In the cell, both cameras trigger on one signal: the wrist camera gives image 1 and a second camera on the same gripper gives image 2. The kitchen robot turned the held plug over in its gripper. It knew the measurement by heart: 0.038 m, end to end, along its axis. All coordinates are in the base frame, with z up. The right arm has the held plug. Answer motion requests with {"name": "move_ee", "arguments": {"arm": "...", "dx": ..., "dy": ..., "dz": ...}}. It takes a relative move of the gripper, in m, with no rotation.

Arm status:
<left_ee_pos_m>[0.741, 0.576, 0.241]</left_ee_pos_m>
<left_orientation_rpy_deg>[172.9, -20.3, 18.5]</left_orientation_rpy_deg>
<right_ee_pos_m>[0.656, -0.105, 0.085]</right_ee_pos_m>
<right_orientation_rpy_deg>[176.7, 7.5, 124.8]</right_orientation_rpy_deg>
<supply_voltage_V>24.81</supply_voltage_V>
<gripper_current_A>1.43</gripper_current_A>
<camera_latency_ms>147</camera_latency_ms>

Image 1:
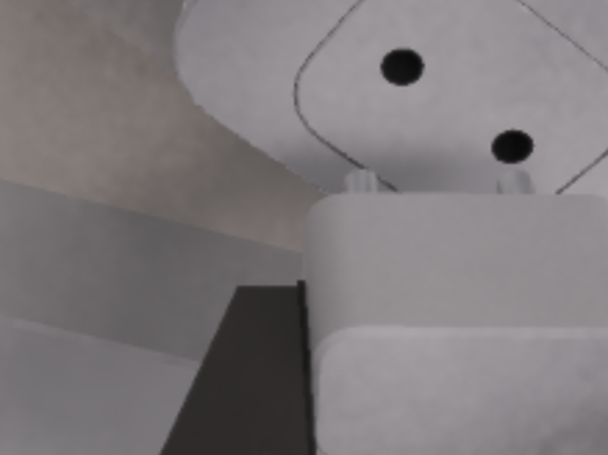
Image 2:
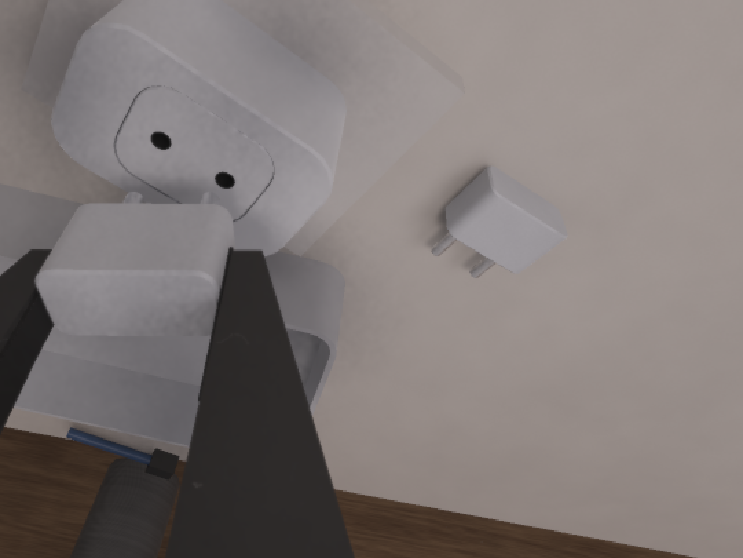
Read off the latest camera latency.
147 ms
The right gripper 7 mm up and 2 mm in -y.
{"name": "move_ee", "arguments": {"arm": "right", "dx": 0.000, "dy": -0.002, "dz": 0.007}}
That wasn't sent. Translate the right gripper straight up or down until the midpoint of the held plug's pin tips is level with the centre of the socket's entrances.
{"name": "move_ee", "arguments": {"arm": "right", "dx": 0.000, "dy": 0.000, "dz": -0.012}}
